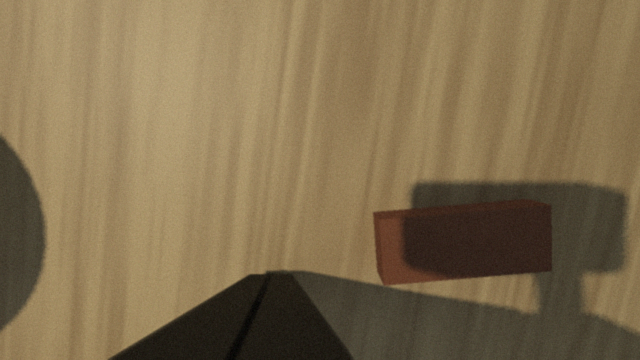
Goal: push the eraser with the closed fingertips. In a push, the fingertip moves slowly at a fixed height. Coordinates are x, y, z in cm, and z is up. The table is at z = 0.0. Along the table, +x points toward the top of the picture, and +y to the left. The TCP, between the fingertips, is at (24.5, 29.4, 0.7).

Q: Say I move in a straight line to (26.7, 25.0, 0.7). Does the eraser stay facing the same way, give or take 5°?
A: No.

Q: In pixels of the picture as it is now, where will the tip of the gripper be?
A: (398, 225)

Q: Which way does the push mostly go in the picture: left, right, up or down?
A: right

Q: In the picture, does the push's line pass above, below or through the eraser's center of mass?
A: Above it
